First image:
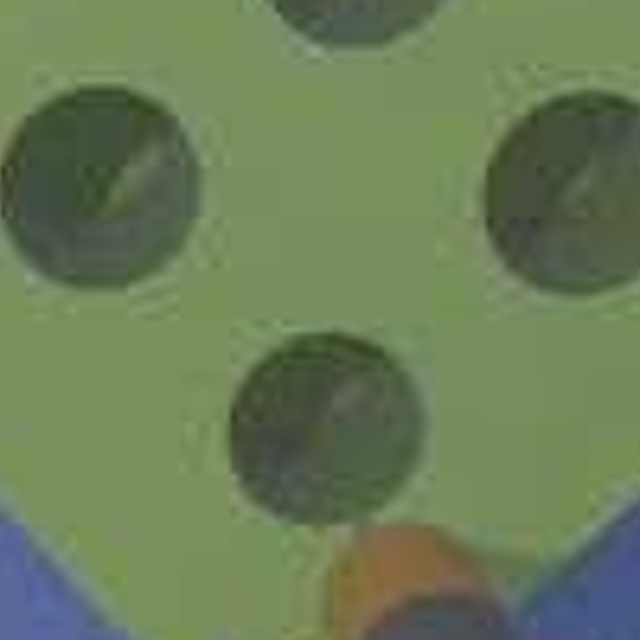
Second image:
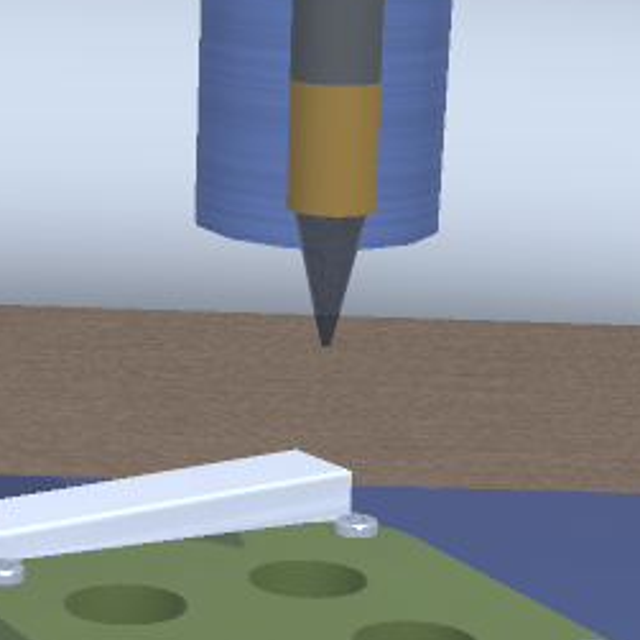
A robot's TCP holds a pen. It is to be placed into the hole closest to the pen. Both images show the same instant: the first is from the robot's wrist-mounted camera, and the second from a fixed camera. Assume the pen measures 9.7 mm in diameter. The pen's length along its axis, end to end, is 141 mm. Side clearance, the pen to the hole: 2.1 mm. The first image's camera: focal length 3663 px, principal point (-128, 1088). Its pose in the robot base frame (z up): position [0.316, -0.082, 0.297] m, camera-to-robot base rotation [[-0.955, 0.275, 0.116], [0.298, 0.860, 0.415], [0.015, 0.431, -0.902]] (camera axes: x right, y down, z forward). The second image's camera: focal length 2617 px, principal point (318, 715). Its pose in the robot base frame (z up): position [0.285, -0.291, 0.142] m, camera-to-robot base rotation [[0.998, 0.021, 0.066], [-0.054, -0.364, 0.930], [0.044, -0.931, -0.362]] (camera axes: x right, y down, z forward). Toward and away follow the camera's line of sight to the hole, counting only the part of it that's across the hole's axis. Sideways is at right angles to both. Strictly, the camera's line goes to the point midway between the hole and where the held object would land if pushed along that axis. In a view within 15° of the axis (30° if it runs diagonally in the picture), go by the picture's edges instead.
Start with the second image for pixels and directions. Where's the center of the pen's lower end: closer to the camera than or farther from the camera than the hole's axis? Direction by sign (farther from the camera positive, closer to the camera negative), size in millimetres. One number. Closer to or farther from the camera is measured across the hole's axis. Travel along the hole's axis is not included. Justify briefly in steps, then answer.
The second image: leading end at (325, 345), hole at (308, 578)
The first image: leading end at (363, 528), hole at (325, 430)
Let g be the gap along the axis, d the offset away from the second image's camera, and s the offset to the right in the second image
s ≈ 0.8 mm
In the second image it looks 25.6 mm out along the axis: 0.95 g + 0.31 d = 25.6
In the first image it looks 6.5 mm out along the axis: 0.3 g + 0.93 d - 0.23 s = 6.5
Solving: g = 27.5 mm, d = -1.7 mm
Answer: -1.7
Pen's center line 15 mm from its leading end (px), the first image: (400, 600)
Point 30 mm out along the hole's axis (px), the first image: (386, 560)
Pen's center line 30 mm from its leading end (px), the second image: (335, 67)
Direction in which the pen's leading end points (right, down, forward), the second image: [-0.03, 0.93, 0.37]
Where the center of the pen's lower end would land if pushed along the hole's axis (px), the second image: (315, 583)
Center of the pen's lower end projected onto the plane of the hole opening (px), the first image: (310, 412)
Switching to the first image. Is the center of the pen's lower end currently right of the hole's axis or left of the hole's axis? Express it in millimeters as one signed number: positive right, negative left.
-0.5
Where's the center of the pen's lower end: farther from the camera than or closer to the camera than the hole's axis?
Closer
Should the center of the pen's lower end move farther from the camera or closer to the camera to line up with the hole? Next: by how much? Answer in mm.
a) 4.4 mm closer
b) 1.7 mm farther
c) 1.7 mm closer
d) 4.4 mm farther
b
